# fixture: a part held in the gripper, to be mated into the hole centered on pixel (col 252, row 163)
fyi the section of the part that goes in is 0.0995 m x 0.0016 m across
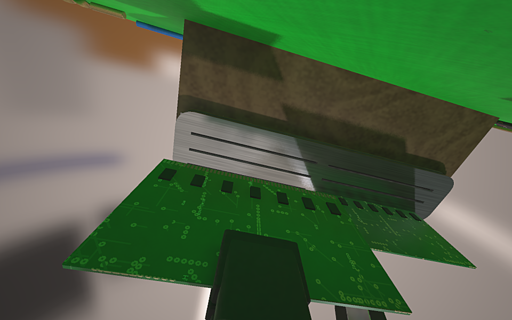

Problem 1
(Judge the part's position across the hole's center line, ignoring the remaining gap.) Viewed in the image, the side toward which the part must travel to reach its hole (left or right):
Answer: Left

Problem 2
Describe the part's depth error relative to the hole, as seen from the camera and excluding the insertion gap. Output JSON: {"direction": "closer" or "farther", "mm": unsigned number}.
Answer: {"direction": "closer", "mm": 12.0}
